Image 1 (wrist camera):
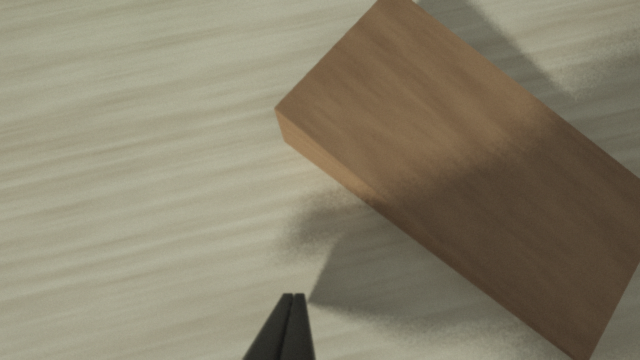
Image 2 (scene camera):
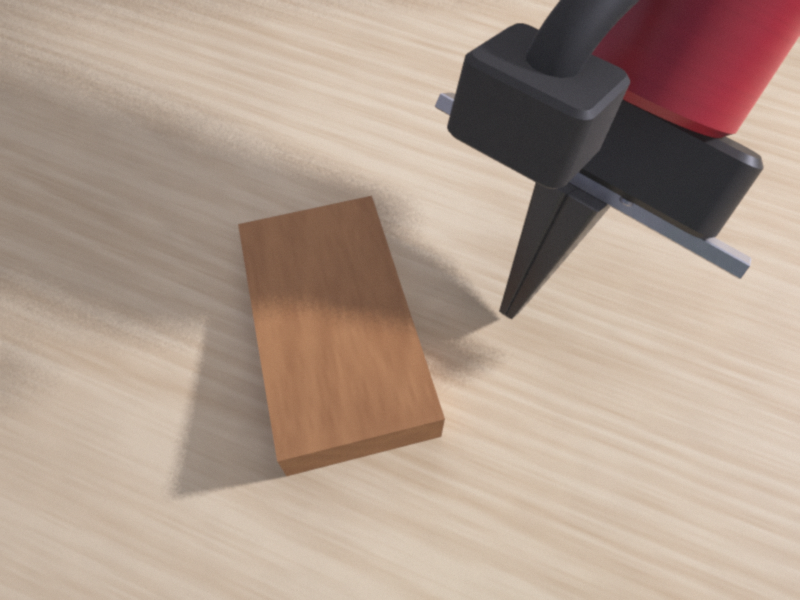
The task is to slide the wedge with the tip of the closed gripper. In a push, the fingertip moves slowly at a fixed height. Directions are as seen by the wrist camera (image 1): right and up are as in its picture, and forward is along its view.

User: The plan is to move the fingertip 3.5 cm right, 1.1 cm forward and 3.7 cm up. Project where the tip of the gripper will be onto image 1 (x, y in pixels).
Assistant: [410, 175]

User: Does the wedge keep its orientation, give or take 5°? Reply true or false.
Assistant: true

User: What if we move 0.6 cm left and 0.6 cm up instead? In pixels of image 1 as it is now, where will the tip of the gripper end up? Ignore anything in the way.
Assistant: [274, 284]

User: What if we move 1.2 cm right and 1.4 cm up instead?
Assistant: [337, 256]

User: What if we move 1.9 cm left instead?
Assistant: [226, 307]

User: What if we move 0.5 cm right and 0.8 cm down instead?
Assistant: [313, 334]
